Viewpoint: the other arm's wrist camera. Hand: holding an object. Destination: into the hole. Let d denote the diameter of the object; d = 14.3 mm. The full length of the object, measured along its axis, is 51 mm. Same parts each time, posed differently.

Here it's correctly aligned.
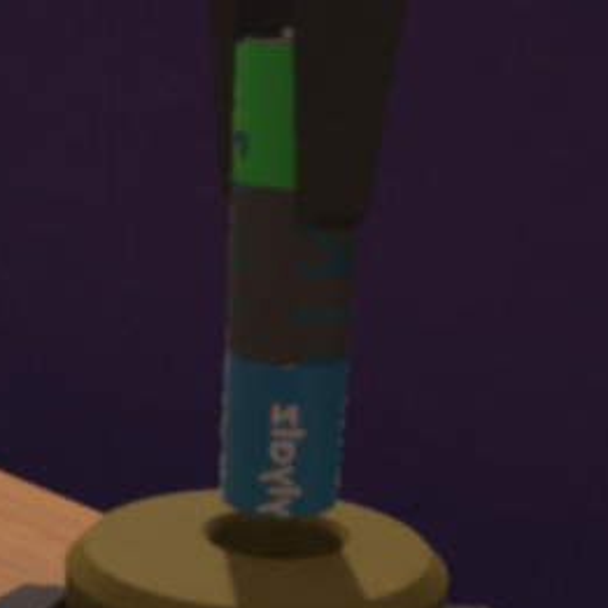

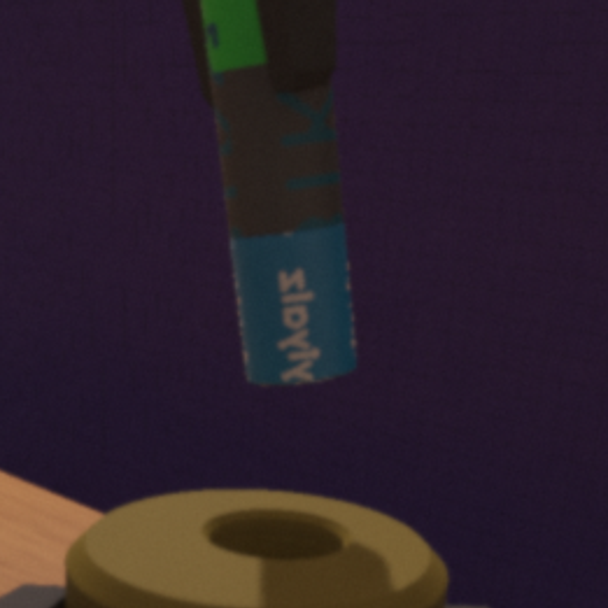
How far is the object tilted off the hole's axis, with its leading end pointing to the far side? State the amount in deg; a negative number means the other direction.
-4
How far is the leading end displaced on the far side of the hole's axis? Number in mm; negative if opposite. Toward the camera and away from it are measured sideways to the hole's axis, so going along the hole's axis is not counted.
16.7
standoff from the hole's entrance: 15.8 mm

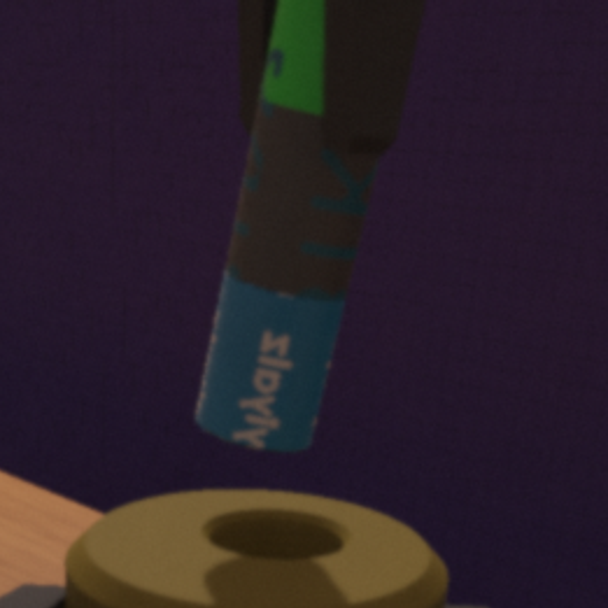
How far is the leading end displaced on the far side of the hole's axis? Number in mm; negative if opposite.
3.0
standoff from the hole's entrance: 11.5 mm

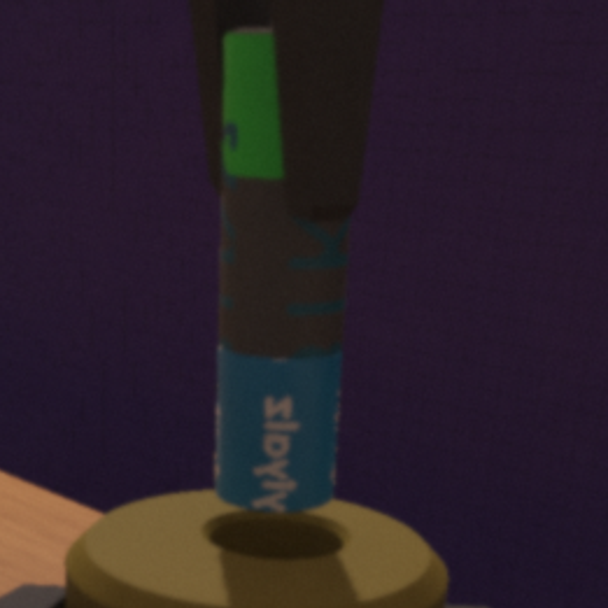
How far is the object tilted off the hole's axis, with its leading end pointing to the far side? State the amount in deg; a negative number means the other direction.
-1
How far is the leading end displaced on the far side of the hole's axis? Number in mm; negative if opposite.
-0.9
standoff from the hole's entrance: 4.9 mm

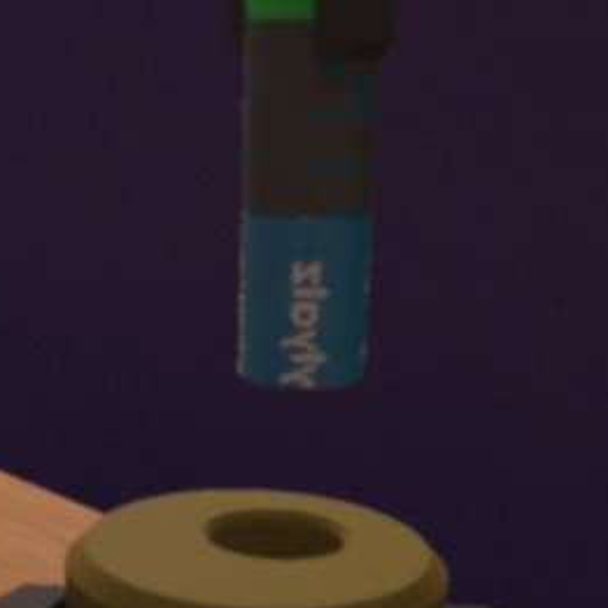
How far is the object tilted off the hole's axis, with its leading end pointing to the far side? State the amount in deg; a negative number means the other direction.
-1
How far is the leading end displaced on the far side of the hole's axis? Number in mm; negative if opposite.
-1.8
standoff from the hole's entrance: 19.7 mm

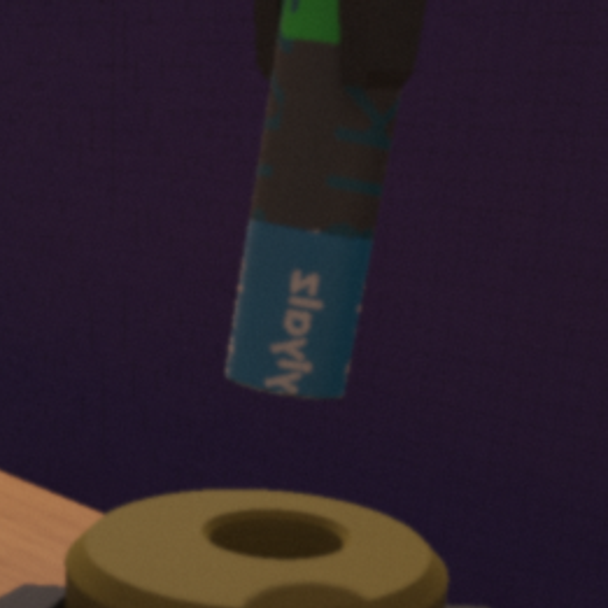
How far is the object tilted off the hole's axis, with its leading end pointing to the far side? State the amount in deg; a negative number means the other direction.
-6
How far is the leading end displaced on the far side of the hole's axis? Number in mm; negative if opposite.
2.3
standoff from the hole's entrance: 17.4 mm

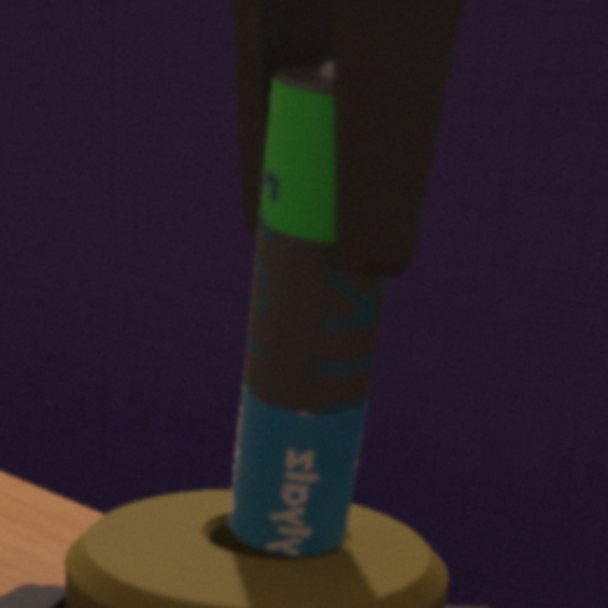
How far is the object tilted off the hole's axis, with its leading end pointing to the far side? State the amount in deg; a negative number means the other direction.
8
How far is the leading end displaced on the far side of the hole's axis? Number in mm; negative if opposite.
-2.5
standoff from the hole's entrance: 1.4 mm

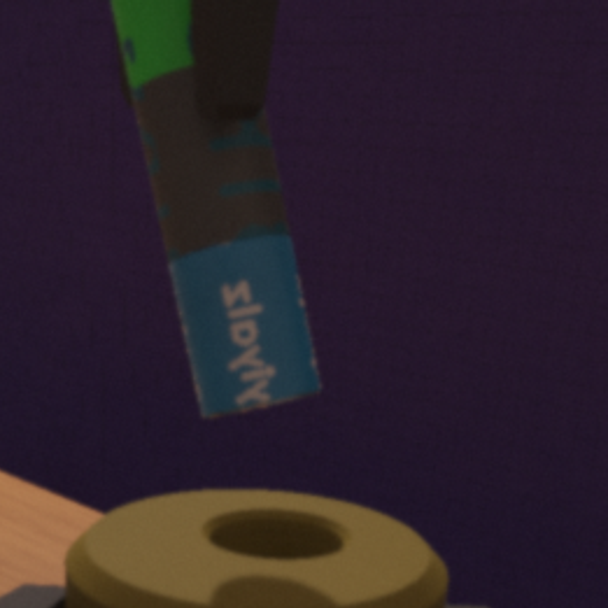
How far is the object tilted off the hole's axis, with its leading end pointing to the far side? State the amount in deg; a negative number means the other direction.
-14
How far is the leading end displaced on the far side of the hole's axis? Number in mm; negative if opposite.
-0.5
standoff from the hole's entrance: 15.7 mm
